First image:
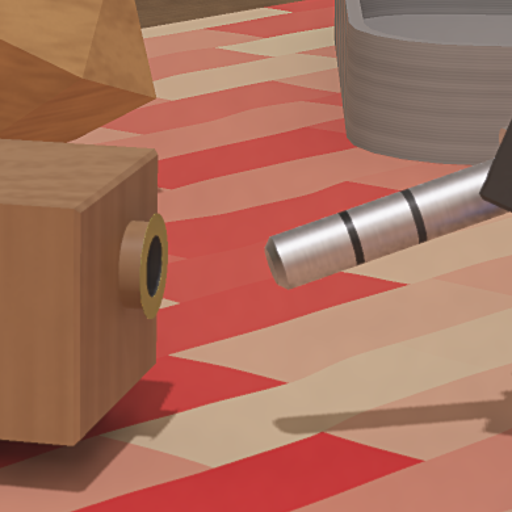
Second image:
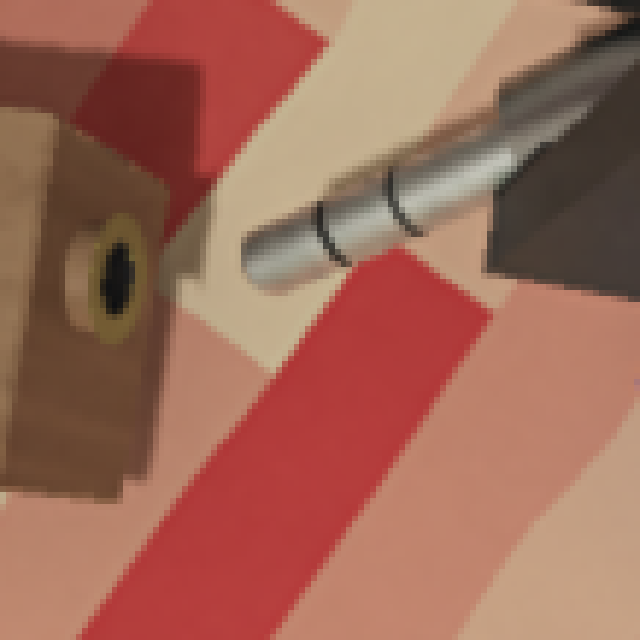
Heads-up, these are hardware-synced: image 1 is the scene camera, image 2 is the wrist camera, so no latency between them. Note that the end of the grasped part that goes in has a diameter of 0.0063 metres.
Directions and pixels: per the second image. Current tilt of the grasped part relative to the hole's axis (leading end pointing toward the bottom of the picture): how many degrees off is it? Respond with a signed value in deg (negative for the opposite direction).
+26.0

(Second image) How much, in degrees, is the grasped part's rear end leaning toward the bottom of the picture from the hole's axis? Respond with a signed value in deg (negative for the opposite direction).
-26.0

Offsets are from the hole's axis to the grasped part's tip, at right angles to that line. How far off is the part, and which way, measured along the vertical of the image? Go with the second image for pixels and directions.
3 mm toward the top

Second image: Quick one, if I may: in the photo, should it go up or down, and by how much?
Down, 3 mm

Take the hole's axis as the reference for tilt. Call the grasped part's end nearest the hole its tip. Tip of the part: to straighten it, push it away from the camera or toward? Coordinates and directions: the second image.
Toward

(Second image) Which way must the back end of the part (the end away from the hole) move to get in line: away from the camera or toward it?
Away from the camera

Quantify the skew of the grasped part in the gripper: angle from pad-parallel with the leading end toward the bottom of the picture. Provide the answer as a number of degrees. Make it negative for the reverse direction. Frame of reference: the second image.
+23.6
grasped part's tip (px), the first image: (271, 266)
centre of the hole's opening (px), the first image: (153, 266)
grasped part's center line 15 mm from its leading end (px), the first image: (395, 222)
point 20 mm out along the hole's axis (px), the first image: (327, 279)
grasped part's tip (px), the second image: (256, 267)
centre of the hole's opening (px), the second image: (117, 279)
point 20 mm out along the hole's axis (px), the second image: (327, 306)
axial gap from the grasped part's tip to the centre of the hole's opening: 0.013 m
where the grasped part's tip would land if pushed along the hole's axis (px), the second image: (120, 250)
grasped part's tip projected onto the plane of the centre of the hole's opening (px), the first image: (160, 258)

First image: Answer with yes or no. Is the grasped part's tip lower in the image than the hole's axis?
no

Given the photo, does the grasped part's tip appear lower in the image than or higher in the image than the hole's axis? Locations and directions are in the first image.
higher
